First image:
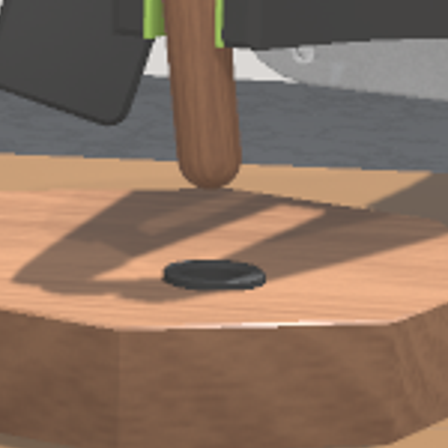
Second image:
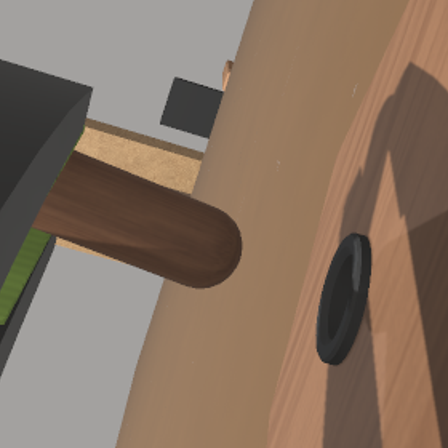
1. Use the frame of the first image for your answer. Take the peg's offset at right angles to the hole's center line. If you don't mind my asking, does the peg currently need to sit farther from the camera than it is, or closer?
farther
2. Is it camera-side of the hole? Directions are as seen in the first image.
Yes.
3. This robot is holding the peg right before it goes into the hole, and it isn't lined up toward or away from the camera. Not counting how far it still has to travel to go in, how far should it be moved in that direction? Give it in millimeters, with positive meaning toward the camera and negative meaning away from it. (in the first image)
-1 mm
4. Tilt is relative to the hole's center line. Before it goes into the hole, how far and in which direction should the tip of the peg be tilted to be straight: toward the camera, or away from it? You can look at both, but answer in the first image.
3.7° away from the camera
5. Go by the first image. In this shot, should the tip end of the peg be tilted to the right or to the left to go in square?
It should be tilted to the left.
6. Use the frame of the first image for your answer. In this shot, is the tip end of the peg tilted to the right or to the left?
It's tilted to the right.
